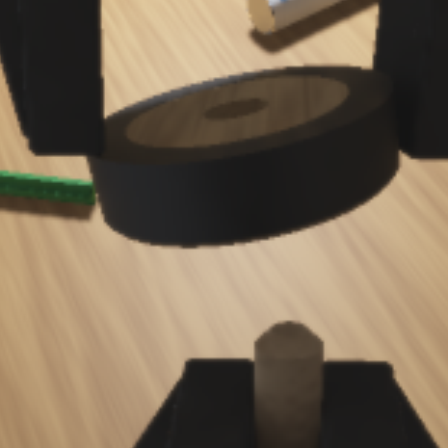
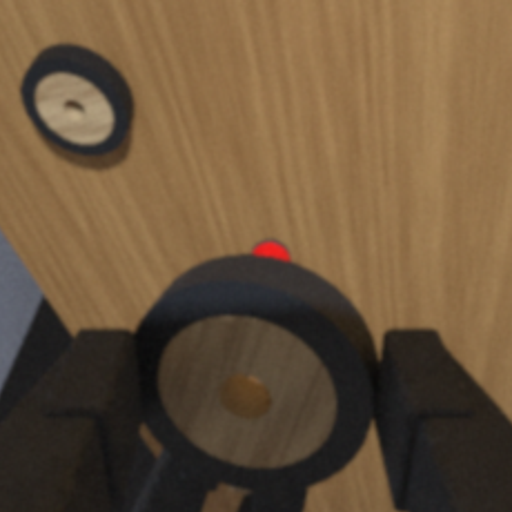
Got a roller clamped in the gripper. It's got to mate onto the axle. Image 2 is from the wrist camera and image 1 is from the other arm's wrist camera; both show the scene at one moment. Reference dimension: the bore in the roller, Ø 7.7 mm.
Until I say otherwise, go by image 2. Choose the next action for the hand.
Tilt the roller's back end 10° right, pivoting on its leading end. Move the roller 1 mm left and 30 mm away from the camera. Then guide it straight on.
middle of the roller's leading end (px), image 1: (250, 187)
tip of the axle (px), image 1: (289, 328)
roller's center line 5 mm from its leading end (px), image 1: (243, 146)
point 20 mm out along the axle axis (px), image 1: (293, 103)
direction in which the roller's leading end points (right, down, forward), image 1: [0.17, 0.81, 0.57]
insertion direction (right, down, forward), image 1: [-0.01, 0.85, 0.52]
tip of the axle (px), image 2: (243, 486)
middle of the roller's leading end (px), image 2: (260, 362)
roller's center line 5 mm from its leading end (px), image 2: (252, 380)
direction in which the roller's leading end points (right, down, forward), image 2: [0.24, -0.56, 0.80]
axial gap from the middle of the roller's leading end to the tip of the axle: 5 mm
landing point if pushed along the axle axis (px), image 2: (262, 345)
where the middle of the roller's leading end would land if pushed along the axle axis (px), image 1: (251, 228)
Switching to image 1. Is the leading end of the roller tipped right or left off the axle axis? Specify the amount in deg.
right, 10°
